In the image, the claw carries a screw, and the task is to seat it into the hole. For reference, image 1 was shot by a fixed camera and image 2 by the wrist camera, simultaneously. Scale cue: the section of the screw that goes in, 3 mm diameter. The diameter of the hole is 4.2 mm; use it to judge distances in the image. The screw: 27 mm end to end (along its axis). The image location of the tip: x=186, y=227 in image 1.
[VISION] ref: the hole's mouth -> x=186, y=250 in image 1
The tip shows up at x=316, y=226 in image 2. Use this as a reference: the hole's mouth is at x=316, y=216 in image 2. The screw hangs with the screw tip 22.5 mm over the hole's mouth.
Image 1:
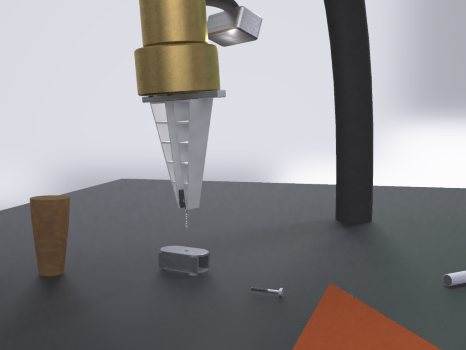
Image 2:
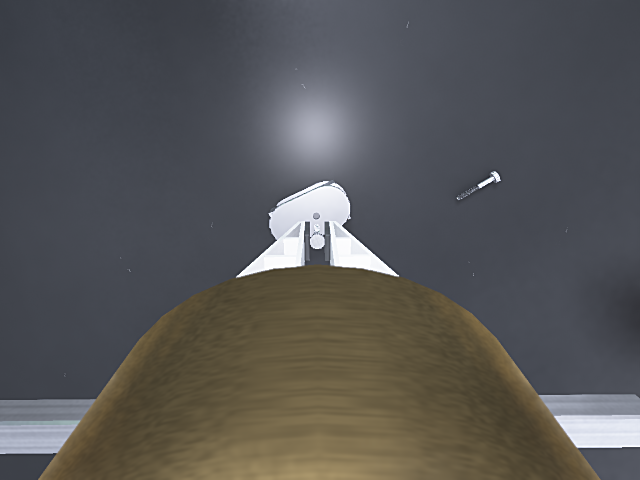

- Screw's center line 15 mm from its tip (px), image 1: x=186, y=212
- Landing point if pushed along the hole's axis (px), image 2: x=316, y=216
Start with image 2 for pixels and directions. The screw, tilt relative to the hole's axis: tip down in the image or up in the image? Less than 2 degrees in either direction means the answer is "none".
none
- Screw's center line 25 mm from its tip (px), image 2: x=317, y=240
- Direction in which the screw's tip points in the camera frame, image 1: [-0.02, 0.99, 0.10]
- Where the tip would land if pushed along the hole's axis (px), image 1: x=186, y=250
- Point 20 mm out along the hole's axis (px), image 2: x=316, y=224
